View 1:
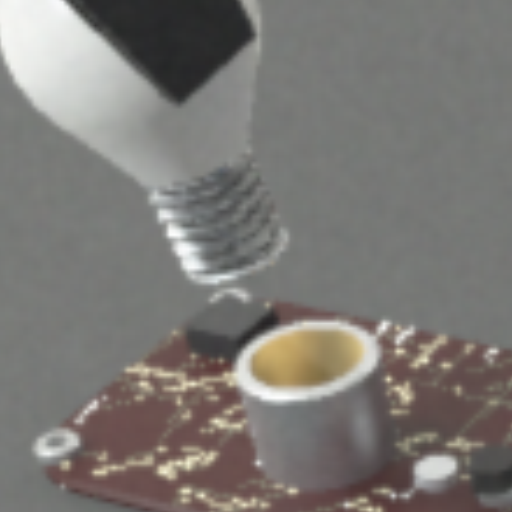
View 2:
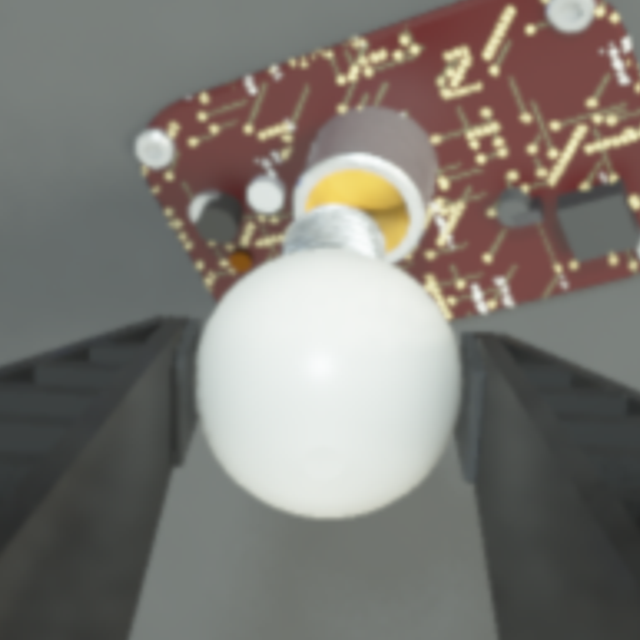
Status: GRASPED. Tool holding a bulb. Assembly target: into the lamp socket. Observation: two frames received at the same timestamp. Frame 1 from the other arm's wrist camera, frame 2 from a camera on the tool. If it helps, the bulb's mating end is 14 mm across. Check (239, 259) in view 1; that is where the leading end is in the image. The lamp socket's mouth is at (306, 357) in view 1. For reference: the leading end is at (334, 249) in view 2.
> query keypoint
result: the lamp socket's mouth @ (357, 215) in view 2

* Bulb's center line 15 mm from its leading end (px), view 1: (189, 151)
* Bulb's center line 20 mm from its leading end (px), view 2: (330, 328)
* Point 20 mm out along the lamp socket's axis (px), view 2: (331, 296)
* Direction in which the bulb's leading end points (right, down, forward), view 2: [0.07, -0.52, 0.85]
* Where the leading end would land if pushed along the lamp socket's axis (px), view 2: (356, 181)
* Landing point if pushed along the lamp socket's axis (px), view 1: (269, 375)
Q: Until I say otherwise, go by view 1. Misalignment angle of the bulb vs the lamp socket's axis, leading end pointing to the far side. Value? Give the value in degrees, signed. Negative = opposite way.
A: -6
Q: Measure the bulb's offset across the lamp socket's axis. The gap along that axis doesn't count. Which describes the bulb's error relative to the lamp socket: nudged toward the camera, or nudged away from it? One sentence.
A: It's nudged toward the camera.
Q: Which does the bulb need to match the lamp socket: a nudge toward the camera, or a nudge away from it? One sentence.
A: It needs a nudge away from the camera.
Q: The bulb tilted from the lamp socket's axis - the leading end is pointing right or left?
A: Right
